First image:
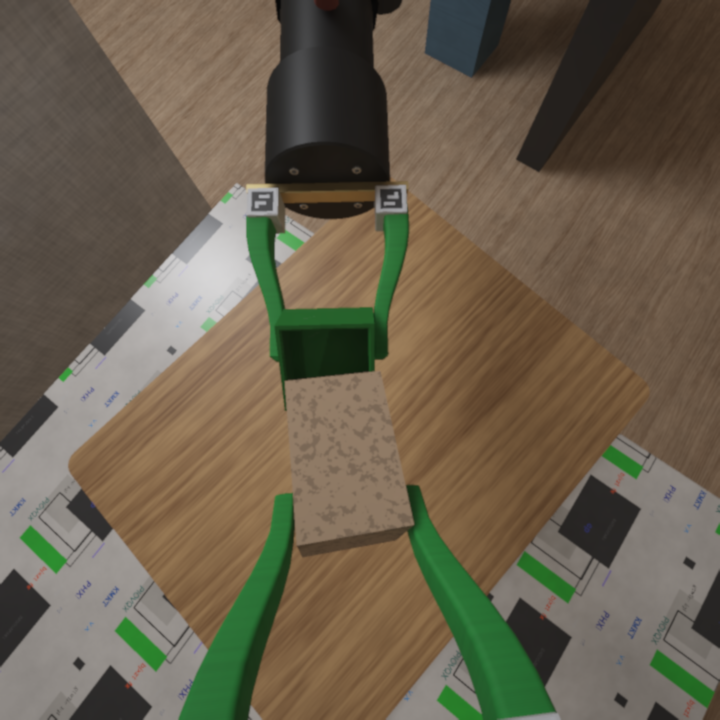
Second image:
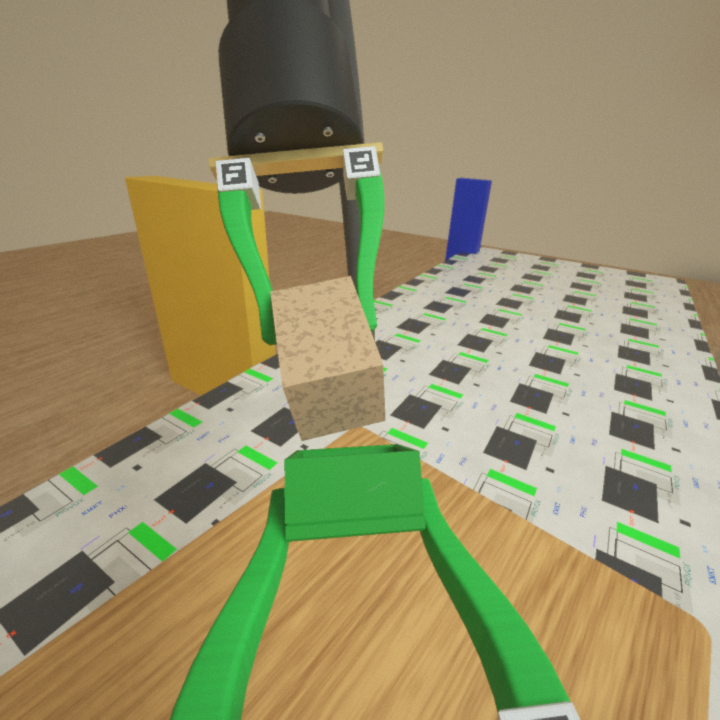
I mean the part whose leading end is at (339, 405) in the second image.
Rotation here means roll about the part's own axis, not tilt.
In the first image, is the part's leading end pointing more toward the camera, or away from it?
Away
